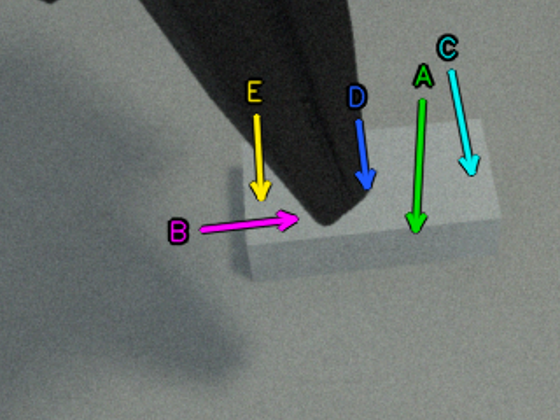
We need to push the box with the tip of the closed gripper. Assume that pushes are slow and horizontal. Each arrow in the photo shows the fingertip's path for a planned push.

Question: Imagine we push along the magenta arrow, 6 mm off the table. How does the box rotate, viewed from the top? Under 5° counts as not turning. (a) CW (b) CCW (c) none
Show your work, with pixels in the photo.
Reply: The push goes from (202, 229) to (294, 219).
In the photo, it goes mostly right.
The center of mass is at (369, 198). Projected to the push's height, it's at (369, 209).
The push's line passes through the center of mass.
Pushing right, through the center of mass, slides it with almost no turn.
Answer: c
